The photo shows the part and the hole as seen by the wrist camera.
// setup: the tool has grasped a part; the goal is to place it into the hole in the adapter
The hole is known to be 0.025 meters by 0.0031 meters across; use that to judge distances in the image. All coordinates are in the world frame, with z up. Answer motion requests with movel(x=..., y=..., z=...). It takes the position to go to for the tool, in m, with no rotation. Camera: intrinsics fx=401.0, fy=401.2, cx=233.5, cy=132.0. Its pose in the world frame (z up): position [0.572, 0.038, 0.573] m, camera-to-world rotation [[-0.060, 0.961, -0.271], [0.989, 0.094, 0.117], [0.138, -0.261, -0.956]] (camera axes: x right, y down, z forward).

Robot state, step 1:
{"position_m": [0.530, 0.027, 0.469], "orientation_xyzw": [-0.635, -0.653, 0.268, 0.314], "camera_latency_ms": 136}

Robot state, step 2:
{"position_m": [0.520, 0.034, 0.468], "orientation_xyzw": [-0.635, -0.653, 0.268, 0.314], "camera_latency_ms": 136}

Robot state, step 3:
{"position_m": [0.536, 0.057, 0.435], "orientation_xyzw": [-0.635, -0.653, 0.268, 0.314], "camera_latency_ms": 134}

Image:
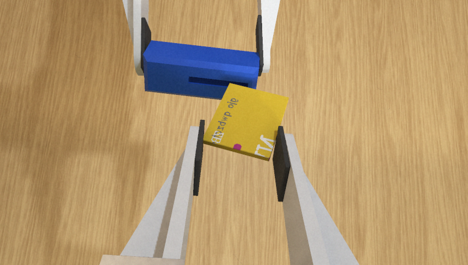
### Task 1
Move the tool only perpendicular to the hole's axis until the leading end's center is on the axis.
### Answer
movel(x=0.537, y=0.041, z=0.430)

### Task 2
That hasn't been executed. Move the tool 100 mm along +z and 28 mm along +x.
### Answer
movel(x=0.564, y=0.057, z=0.535)

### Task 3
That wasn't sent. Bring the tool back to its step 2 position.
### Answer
movel(x=0.520, y=0.034, z=0.468)
